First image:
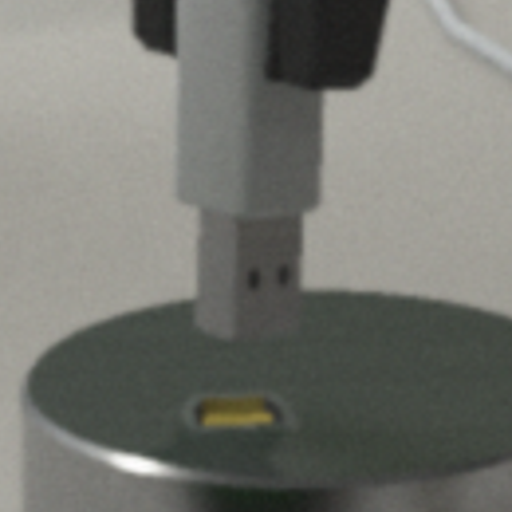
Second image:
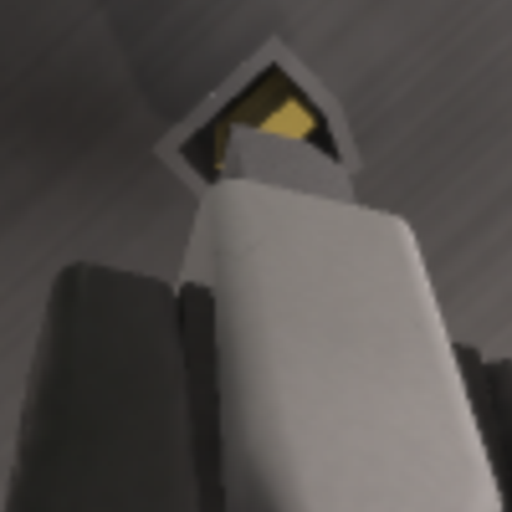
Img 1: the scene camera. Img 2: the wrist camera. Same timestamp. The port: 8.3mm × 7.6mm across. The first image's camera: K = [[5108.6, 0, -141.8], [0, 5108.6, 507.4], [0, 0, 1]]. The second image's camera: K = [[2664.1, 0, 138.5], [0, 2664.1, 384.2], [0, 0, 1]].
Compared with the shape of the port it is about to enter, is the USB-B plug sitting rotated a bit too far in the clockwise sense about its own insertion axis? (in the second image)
No
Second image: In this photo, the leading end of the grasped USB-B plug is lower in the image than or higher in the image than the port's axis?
lower
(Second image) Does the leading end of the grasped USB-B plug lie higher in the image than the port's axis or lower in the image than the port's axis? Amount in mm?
1 mm lower
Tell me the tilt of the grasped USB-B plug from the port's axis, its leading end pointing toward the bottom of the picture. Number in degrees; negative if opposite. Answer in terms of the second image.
-7
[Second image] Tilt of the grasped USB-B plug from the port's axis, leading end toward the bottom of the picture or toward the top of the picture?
up
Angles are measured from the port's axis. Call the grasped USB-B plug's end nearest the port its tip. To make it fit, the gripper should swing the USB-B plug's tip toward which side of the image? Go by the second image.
Right
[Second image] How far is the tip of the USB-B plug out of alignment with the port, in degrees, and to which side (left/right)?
3 degrees, left
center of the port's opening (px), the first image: [237, 411]
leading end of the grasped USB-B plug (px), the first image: [242, 330]
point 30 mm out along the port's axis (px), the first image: [236, 107]
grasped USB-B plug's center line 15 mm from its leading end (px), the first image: [247, 174]
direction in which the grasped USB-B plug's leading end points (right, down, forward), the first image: [-0.01, 0.97, 0.25]
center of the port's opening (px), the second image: [266, 148]
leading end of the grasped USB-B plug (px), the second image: [274, 197]
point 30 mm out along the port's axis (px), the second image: [283, 280]
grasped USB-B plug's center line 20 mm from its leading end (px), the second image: [303, 332]
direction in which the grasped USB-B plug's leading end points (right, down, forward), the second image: [-0.03, -0.42, 0.91]
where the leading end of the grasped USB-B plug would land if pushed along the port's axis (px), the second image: [270, 167]
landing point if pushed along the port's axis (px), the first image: [242, 407]
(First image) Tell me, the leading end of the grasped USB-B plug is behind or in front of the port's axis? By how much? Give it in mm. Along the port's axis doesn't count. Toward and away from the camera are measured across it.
1 mm behind
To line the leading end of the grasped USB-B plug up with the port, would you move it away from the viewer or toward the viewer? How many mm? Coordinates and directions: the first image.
1 mm toward
